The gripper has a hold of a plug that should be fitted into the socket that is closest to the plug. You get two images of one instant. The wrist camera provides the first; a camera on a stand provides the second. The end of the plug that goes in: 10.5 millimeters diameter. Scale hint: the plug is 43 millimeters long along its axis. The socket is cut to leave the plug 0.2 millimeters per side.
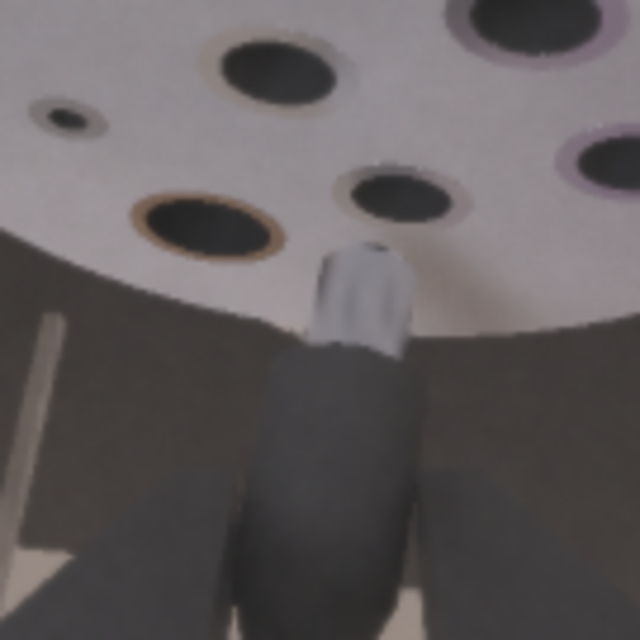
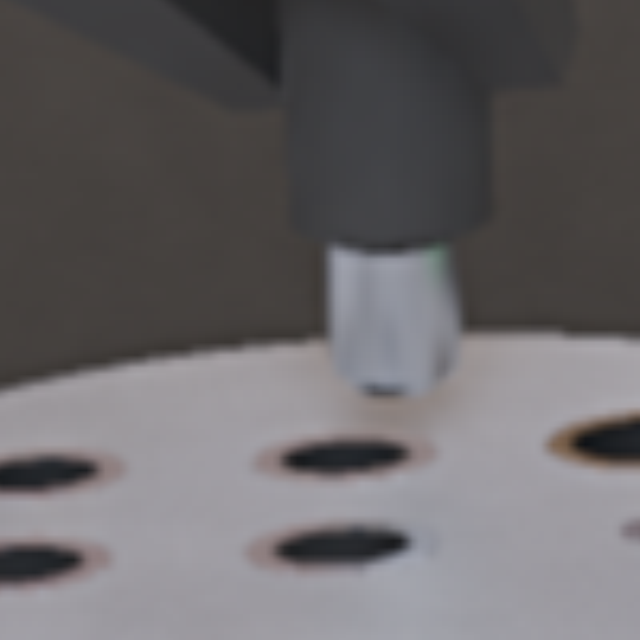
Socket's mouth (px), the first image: (401, 199)
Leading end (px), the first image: (371, 259)
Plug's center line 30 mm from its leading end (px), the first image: (323, 530)
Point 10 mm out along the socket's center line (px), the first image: (392, 285)
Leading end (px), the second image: (397, 382)
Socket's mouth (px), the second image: (344, 457)
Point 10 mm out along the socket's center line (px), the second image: (338, 336)
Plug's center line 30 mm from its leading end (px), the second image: (384, 20)
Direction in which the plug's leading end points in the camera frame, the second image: [0.09, 0.91, 0.41]
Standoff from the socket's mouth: 5.2 mm
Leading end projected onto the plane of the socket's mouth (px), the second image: (400, 444)
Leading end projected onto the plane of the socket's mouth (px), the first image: (376, 216)
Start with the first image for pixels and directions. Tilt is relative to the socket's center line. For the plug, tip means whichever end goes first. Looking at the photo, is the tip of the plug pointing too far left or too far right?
It's pointing too far right.
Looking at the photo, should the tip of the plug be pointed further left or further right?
It should be pointed further left.
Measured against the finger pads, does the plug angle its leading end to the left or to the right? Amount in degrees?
Right, 9.8°
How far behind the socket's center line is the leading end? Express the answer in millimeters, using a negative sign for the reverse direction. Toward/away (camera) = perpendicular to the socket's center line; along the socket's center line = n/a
+4.7
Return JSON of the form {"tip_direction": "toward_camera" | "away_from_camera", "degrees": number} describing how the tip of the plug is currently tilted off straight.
{"tip_direction": "away_from_camera", "degrees": 3.3}
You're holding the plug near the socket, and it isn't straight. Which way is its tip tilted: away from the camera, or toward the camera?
away
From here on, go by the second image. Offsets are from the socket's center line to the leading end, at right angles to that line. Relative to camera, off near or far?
Far
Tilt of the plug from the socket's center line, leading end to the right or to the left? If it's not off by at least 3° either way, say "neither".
neither
